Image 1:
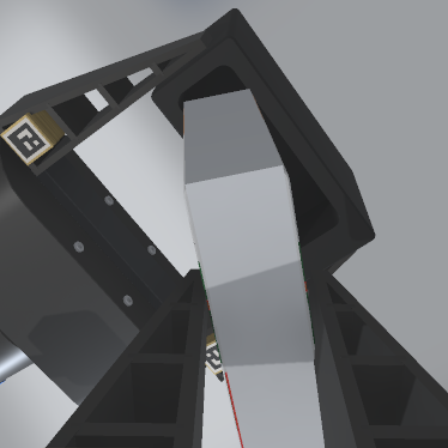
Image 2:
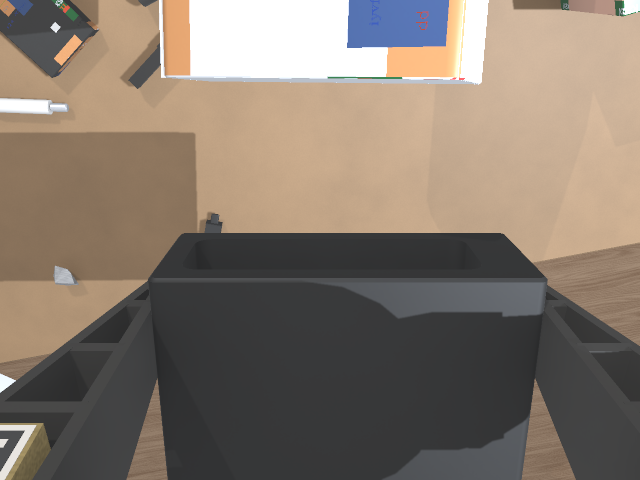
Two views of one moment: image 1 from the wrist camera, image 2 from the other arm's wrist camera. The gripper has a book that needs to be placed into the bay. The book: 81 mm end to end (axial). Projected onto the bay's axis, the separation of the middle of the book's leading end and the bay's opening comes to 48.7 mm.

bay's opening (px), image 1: [261, 162]
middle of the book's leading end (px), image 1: [238, 209]
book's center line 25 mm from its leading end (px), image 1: [244, 238]
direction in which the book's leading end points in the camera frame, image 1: [-0.05, -0.40, 0.92]
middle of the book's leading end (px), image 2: [314, 80]
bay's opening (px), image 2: [331, 253]
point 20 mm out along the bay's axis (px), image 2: [331, 185]
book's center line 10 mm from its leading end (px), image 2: [315, 39]
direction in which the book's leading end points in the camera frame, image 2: [-0.03, 0.97, 0.22]
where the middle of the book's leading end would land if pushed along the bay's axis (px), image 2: [314, 261]
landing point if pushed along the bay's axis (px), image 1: [241, 162]
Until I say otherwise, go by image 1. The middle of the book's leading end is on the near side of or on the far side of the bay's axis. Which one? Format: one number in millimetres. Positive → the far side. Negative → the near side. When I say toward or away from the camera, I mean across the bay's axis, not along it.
0
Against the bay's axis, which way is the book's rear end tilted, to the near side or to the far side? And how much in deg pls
2° to the near side
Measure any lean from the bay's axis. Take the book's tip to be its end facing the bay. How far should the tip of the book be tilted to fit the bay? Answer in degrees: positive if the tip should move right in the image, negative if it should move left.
+5°
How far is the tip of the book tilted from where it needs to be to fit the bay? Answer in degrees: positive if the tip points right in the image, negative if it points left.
-5°
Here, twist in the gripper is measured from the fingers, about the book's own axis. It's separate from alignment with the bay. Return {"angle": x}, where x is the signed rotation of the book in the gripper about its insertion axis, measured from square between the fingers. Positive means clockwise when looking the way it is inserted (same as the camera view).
{"angle": -11}
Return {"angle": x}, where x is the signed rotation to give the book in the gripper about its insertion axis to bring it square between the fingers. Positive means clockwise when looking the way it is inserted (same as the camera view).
{"angle": 11}
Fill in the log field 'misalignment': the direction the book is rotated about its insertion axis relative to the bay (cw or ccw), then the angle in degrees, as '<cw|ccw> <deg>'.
cw 26
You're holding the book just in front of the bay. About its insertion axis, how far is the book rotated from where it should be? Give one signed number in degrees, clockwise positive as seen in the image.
+26°
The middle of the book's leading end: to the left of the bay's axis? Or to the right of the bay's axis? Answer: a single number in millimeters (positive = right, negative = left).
-8
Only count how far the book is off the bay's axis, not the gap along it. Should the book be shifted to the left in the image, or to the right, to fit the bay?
It should be shifted to the right.
